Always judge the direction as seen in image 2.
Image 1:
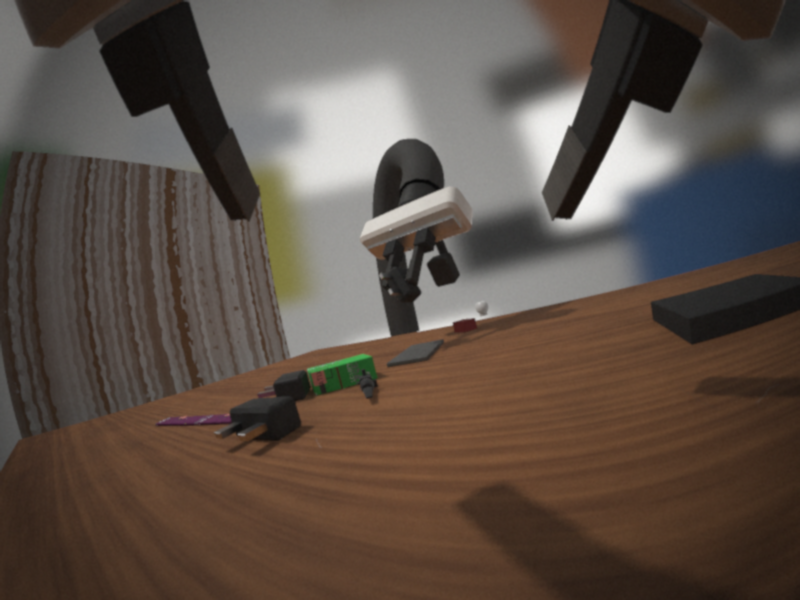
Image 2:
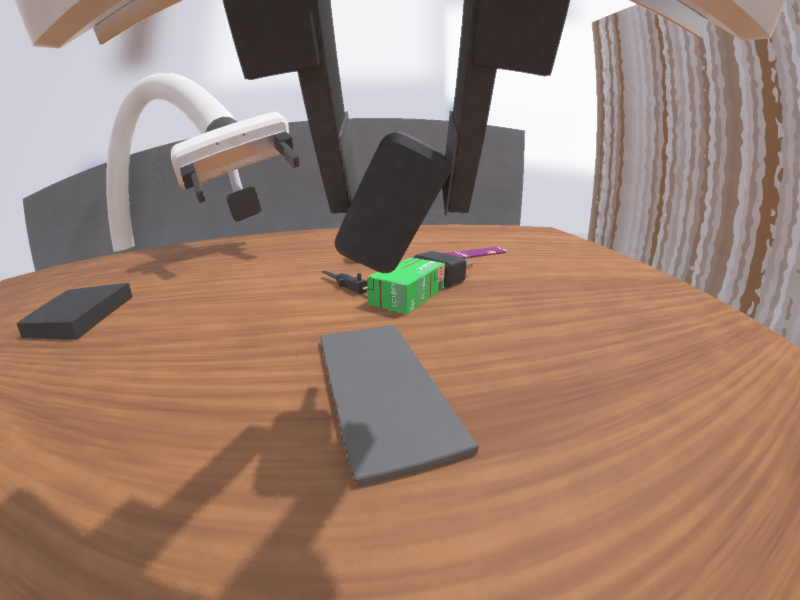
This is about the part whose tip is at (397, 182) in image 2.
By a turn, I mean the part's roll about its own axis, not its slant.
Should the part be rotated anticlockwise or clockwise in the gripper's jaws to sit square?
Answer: Anticlockwise
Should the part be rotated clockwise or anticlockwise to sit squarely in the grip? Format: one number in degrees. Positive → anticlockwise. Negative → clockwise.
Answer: 27
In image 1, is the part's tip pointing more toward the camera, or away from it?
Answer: Toward
